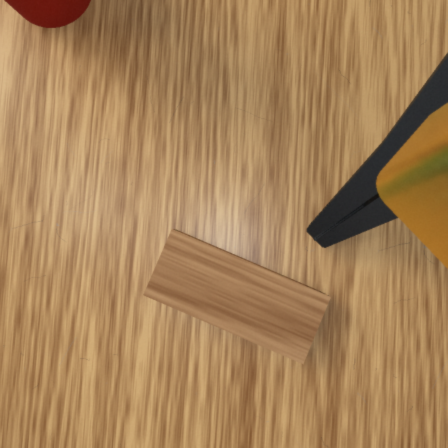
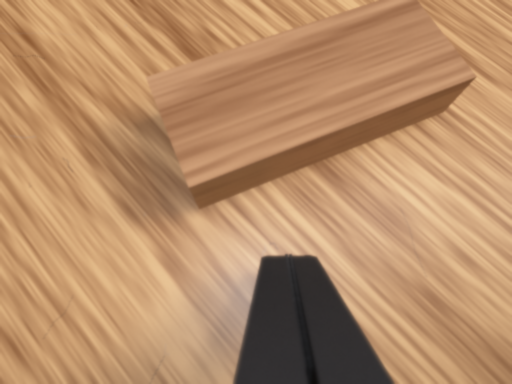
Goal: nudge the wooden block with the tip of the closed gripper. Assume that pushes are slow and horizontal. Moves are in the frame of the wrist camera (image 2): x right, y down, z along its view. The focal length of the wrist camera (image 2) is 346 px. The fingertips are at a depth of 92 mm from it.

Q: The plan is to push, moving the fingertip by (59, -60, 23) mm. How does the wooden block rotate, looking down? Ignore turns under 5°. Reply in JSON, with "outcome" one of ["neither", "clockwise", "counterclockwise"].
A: {"outcome": "counterclockwise"}

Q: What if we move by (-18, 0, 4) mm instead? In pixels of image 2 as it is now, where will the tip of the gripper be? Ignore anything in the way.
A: (221, 260)
